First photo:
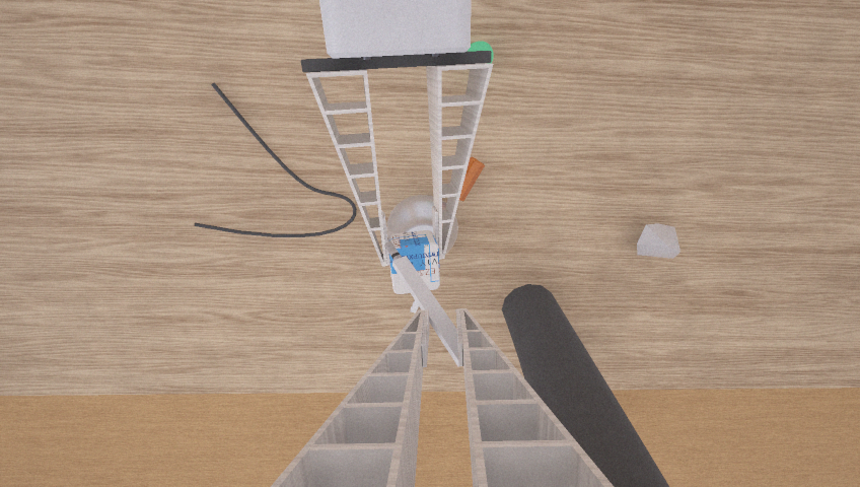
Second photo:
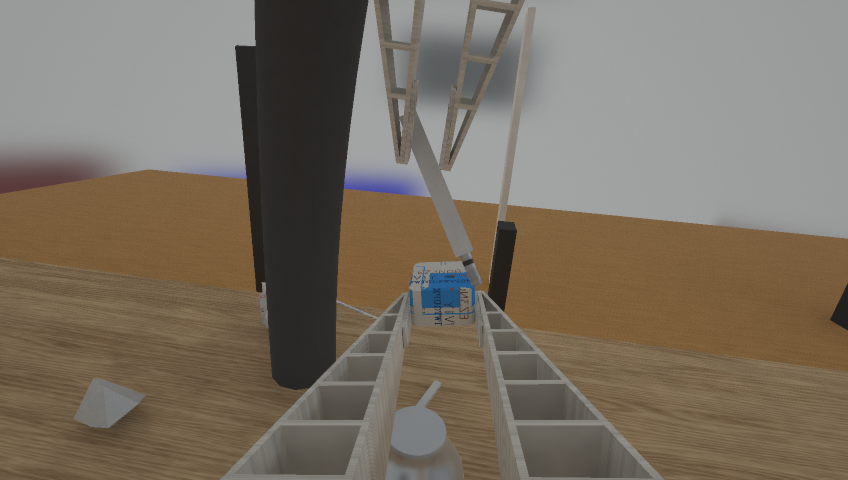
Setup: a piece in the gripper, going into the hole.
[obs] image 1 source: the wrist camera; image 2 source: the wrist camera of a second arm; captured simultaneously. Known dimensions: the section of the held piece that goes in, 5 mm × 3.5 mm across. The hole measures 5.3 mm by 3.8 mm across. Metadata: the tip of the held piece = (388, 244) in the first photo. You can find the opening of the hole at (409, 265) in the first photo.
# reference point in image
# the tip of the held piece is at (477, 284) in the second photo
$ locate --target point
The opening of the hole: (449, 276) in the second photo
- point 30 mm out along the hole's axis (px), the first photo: (416, 291)
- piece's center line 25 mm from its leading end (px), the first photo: (407, 272)
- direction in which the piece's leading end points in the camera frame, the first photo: [-0.50, -0.66, 0.56]
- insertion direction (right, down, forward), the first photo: [-0.18, -0.44, 0.88]
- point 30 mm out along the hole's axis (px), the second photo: (447, 218)
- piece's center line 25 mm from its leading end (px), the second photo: (456, 233)
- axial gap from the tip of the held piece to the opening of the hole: 3.6 mm
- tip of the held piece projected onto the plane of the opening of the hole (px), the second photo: (477, 292)
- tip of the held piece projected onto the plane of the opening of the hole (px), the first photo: (387, 241)
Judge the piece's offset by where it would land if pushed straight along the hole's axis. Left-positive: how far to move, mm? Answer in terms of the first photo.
-10.3 mm
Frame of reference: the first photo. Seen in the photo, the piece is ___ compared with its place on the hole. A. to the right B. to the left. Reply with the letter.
B
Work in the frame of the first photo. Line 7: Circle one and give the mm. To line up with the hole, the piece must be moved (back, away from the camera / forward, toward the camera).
Back, away from the camera, 20.0 mm
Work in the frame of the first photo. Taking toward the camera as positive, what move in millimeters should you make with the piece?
-20.0 mm
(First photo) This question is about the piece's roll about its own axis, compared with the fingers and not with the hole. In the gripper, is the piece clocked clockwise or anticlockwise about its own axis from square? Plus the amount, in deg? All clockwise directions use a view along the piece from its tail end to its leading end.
Hard to tell from this view: probably between 20° clockwise and 16° anticlockwise. I'd look again from closer, or from another side.
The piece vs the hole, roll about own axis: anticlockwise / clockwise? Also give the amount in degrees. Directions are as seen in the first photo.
Hard to tell from this view: somewhere between 5° clockwise and 31° anticlockwise. A closer look or another angle would help.
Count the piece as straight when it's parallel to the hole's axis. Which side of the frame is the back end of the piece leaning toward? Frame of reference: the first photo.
Right
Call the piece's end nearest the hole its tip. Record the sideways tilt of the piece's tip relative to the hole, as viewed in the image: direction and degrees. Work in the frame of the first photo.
Left, 18°
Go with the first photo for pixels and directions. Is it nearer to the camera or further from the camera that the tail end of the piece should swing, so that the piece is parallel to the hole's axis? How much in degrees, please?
24° nearer
